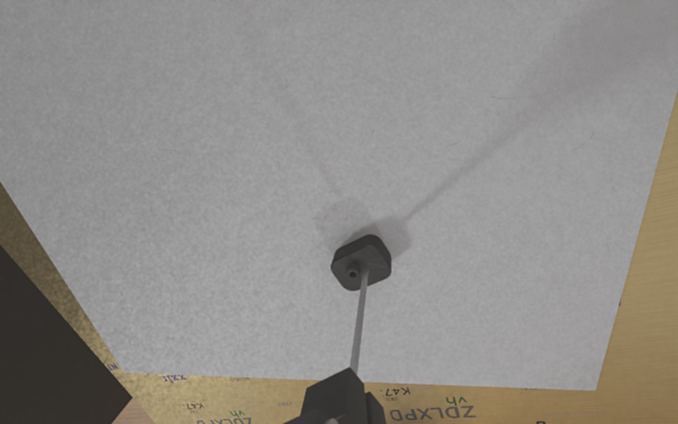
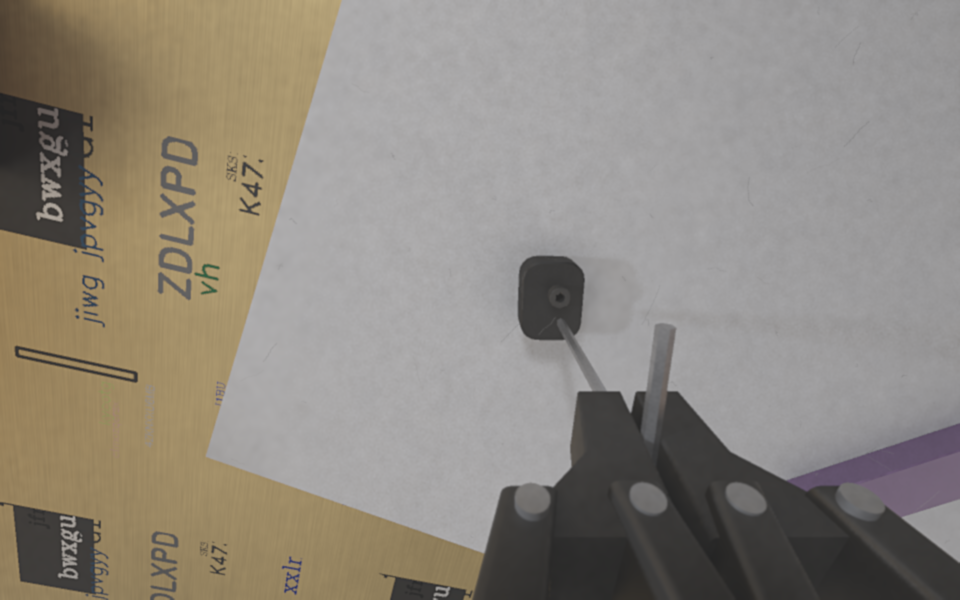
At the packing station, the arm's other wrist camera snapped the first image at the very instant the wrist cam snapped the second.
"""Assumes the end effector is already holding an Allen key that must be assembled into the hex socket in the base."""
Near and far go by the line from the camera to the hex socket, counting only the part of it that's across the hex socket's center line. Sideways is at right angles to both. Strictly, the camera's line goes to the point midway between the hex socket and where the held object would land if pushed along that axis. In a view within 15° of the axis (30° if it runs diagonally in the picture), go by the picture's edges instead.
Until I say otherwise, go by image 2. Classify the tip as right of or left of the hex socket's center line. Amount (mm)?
left, 4.2 mm

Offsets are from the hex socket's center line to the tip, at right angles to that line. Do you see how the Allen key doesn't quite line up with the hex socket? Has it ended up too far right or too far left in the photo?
It's ended up too far left.

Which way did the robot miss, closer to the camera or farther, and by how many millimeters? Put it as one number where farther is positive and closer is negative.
+7.0 mm

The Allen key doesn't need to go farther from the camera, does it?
No, it doesn't.

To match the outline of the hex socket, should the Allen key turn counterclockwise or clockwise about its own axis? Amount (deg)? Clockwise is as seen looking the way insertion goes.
Hard to tell from this view: somewhere between 22° clockwise and 7° counterclockwise. A closer look or another angle would help.

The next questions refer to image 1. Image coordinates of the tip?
(366, 270)

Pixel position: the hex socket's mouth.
(352, 275)

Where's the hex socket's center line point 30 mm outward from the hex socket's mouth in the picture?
(344, 319)

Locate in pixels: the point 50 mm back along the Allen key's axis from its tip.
(355, 358)

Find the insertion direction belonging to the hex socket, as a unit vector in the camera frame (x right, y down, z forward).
[0.16, -0.41, 0.90]

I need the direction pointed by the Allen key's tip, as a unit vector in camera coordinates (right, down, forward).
[0.16, -0.41, 0.90]

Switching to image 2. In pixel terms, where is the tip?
(560, 322)

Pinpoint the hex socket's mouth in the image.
(560, 298)

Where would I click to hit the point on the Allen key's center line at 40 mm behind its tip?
(590, 375)

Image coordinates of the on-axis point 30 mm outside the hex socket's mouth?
(581, 329)

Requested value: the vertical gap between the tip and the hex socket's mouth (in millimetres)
1.4 mm

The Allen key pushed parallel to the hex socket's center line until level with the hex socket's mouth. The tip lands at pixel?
(559, 320)

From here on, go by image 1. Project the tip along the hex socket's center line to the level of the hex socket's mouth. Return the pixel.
(366, 268)
